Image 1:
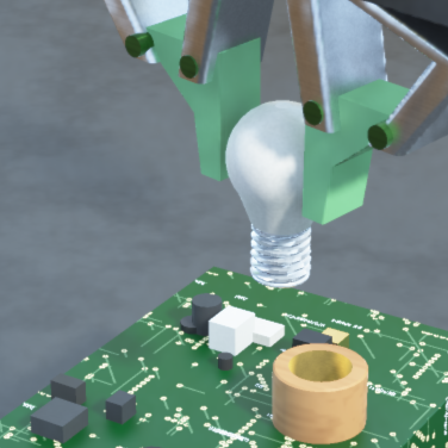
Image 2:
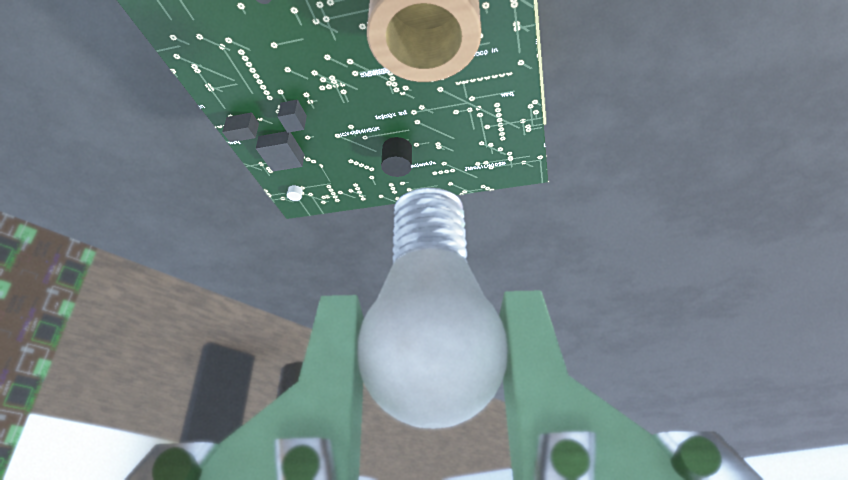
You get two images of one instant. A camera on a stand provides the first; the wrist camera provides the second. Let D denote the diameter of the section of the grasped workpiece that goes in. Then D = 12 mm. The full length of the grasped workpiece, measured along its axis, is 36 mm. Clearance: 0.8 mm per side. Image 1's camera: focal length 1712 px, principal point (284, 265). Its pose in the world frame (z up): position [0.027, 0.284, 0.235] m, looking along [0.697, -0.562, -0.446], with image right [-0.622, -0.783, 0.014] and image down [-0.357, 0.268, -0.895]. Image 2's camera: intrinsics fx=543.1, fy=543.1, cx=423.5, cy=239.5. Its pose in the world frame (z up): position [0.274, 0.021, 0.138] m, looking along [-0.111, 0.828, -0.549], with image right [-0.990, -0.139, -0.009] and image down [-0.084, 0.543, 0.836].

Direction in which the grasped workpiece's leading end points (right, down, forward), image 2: [-0.02, -0.85, 0.53]
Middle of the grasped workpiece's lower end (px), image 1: (280, 274)
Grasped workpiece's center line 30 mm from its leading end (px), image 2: (433, 379)
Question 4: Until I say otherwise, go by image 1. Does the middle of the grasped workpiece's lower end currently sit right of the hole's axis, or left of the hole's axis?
Left
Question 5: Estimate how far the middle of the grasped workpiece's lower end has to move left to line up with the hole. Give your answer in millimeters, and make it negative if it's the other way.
-9
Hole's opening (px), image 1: (320, 365)
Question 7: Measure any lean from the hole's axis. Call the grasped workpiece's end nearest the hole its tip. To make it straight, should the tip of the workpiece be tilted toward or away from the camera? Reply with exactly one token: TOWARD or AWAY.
TOWARD
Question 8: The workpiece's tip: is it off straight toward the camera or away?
Away, by 2°.
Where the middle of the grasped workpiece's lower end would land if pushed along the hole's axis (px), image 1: (278, 391)
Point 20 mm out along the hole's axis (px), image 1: (322, 281)
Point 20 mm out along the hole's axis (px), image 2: (422, 118)
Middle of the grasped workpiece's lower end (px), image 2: (428, 207)
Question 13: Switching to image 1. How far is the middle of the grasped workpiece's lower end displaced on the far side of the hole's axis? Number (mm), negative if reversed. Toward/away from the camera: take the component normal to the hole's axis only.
-11
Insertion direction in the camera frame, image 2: [0.01, -0.84, 0.55]
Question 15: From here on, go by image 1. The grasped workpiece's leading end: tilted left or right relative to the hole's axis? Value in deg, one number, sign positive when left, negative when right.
0
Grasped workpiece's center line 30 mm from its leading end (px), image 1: (283, 136)
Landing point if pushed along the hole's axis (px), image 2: (429, 98)
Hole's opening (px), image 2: (423, 38)
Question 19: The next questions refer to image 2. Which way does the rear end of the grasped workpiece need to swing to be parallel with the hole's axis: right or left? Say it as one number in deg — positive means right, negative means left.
-1
